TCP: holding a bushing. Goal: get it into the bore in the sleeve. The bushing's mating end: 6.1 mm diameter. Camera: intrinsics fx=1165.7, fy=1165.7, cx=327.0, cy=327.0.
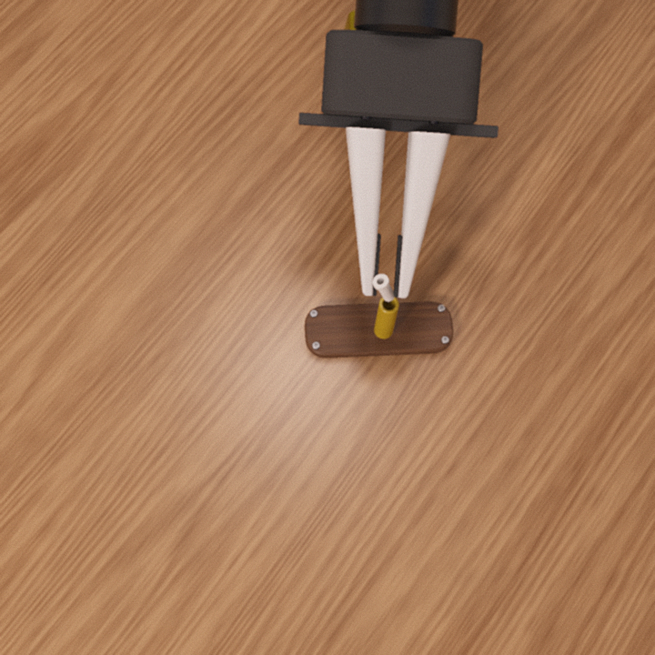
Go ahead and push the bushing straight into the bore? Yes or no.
No. Tilt the bushing's upper end 21 degrees to the right, pivoting on its bottom. Shift the bushing 1 mm to the right. Then guide it straight in.
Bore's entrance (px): (389, 303)
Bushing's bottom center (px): (389, 296)
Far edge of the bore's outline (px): (390, 297)
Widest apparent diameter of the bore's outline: 14 px
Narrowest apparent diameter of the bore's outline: 12 px
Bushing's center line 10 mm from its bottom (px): (383, 287)
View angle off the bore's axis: 26 degrees
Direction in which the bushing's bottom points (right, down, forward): [0.31, 0.43, 0.84]
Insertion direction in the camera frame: [-0.05, 0.41, 0.91]
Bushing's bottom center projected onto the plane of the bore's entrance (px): (387, 304)
